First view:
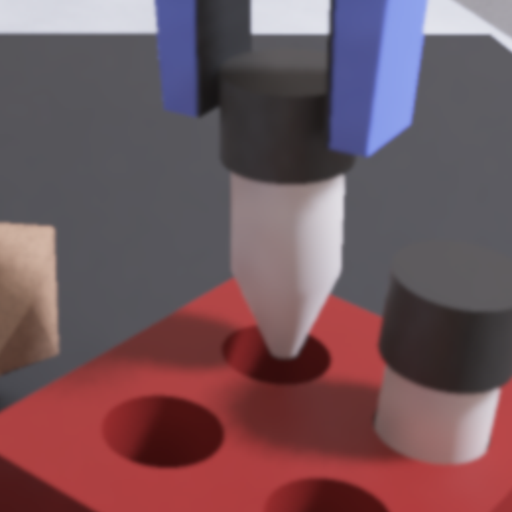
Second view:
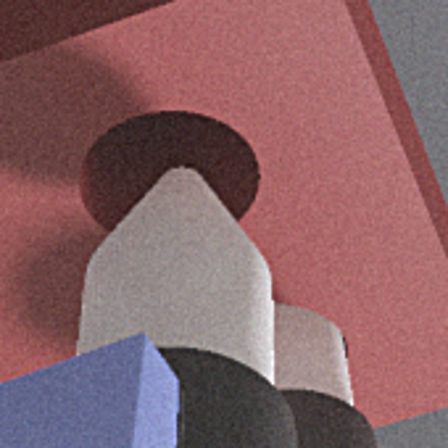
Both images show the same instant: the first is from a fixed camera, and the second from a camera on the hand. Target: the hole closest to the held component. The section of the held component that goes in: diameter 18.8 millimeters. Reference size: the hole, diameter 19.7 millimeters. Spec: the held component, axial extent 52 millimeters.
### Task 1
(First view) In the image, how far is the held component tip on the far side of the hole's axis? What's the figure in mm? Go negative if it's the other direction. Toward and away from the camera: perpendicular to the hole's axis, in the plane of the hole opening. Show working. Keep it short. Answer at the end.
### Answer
The first view: leading end at [283, 350], hole at [276, 353]
The second view: leading end at [182, 185], hole at [169, 181]
Let g be the gap along the axis, d the offset away from the first view's camera, and s the offset to the right in the first view
s ≈ 1.2 mm
In the first view it looks 0.7 mm out along the axis: 0.85 g + 0.53 d = 0.7
In the second view it looks 0.5 mm out along the axis: 0.66 g - 0.57 d + 0.49 s = 0.5
Solving: g = 0.4 mm, d = 0.6 mm
Answer: 0.6
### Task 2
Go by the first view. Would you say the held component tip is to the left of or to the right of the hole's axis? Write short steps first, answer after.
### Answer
Leading end at [283, 350], hole at [276, 353]
Gap along the axis ≈ 0.4 mm
Pushed straight in, it lands at [283, 352]
Its miss has a component of 6.7 px to the right
Scale that way ≈ 5.65 px/mm
Offset = 6.7 / 5.65 = 1.2 mm
Answer: right
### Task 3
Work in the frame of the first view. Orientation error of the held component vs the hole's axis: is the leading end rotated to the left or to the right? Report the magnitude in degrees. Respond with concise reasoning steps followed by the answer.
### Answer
Leading end at [283, 350]
50 mm back along its center line: [289, 85]
If it were straight, that would be at [319, 88]
The difference has a component of 30.8 px to the left
At about 6.22 px/mm, that's 30.8 / 6.22 = 5.0 mm
Its tail end leans asin(5.0 / 50) = 6° that way, so its leading end points to the right
Answer: right, 6°
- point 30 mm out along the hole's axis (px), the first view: [297, 202]
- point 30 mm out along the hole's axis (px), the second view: [184, 389]
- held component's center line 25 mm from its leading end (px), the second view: [176, 343]
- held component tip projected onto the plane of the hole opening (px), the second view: [182, 182]
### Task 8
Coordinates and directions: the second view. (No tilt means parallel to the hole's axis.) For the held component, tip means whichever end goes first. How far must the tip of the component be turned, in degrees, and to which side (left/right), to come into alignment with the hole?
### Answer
4 degrees, left
